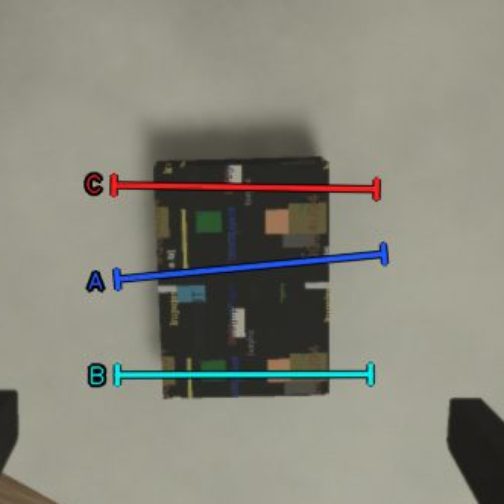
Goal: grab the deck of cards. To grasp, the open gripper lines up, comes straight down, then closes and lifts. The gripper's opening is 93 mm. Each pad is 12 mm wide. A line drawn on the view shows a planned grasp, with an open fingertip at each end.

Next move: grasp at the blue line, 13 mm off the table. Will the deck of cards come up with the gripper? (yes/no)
yes
